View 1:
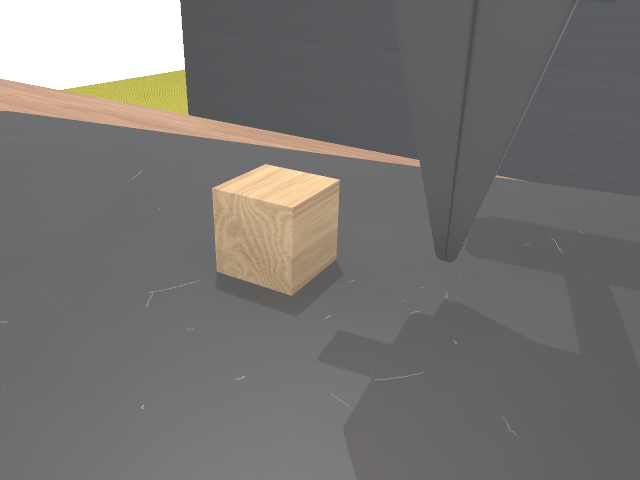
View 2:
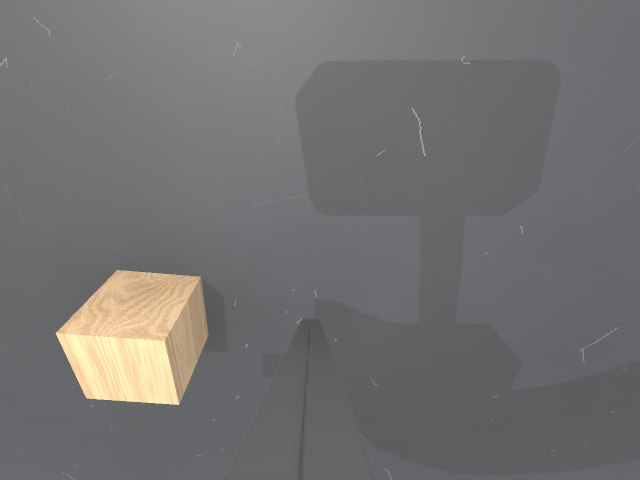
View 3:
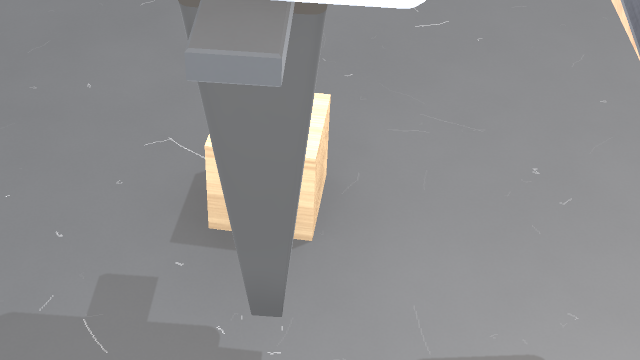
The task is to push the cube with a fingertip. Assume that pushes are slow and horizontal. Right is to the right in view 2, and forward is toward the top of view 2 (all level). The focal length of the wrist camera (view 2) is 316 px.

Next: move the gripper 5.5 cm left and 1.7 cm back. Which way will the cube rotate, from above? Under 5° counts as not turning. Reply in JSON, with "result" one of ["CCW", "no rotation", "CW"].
{"result": "CW"}
